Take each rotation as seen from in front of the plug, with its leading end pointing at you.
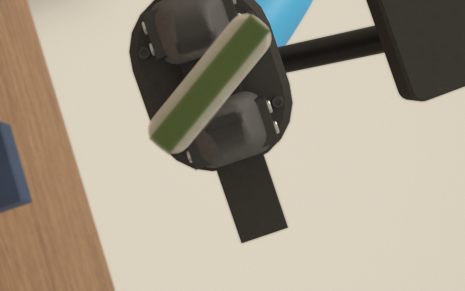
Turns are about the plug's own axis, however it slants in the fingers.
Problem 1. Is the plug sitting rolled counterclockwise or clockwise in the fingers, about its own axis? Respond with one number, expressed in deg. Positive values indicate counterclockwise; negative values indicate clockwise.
+31.8
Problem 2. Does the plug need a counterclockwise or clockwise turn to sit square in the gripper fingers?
Clockwise
